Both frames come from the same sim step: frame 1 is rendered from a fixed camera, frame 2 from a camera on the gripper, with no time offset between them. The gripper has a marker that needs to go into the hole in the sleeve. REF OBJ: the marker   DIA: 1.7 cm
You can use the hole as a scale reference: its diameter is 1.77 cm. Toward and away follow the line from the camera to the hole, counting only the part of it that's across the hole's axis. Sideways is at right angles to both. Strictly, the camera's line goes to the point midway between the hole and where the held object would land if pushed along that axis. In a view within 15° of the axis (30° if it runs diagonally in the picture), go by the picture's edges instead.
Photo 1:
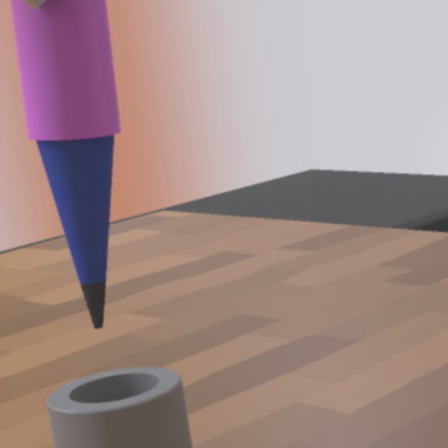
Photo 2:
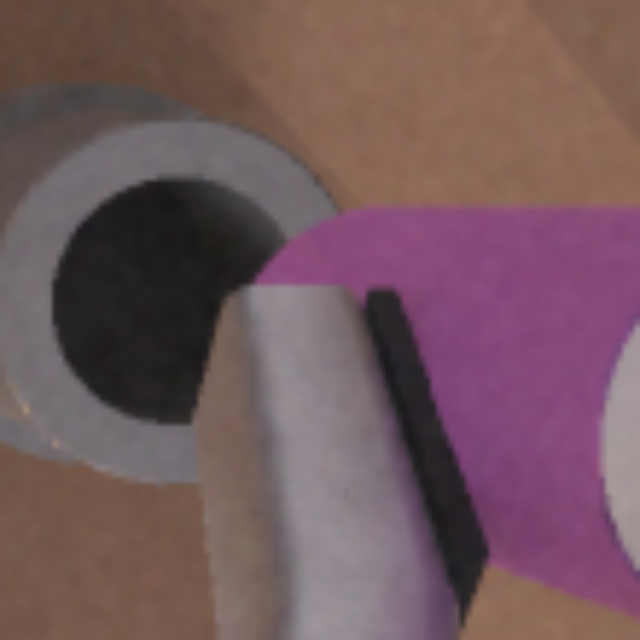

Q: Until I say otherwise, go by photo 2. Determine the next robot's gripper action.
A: Swing the marker's tail end 2.6° toward the bottom of the picture, pivoting on its leading end. Move the marker 1.0 mm toward the top of the picture. Then guide it straight in.

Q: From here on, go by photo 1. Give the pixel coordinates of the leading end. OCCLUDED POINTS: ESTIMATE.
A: (98, 327)

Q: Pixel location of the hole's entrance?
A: (114, 387)

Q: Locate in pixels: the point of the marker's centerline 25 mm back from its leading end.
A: (83, 205)

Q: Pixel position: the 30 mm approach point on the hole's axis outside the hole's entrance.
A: (89, 244)

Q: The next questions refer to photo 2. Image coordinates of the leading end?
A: (222, 331)

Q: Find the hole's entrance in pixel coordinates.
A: (176, 301)

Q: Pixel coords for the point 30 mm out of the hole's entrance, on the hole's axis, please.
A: (294, 339)

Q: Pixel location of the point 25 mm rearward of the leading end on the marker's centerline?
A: (321, 349)

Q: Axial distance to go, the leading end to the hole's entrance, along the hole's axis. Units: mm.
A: 12.9 mm

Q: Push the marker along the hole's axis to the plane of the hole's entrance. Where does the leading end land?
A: (175, 315)

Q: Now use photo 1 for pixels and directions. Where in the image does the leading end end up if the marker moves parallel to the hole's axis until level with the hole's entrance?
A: (109, 388)
